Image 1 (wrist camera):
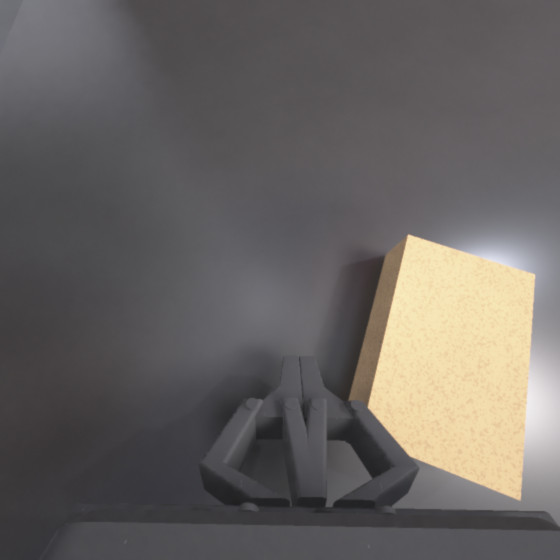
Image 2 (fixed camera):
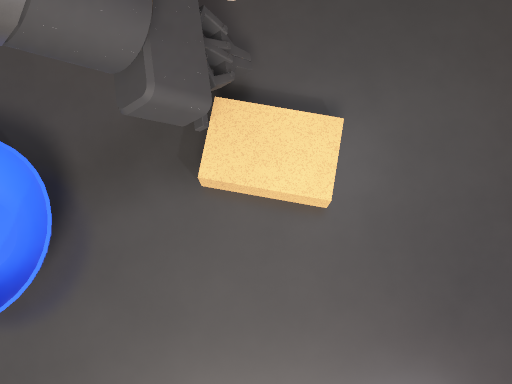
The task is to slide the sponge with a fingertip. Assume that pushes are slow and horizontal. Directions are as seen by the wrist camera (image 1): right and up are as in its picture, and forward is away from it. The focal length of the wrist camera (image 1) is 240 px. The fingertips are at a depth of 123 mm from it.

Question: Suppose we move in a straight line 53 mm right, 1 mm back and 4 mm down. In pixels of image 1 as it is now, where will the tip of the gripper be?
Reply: [402, 374]

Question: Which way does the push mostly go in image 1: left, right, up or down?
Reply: right

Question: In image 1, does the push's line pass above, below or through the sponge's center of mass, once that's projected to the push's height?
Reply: Below it

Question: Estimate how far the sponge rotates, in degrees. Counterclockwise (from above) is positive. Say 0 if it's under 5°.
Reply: 25

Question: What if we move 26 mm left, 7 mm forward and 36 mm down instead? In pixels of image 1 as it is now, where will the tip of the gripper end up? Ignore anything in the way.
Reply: [248, 428]

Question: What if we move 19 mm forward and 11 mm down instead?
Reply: [295, 373]
